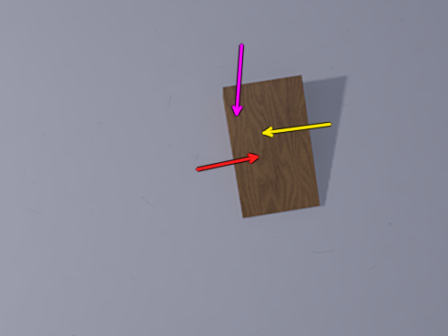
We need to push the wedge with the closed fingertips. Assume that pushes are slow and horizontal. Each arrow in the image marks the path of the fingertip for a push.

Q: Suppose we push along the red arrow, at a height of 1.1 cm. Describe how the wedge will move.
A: It slides, and turns counterclockwise by about 10° (seen from above).
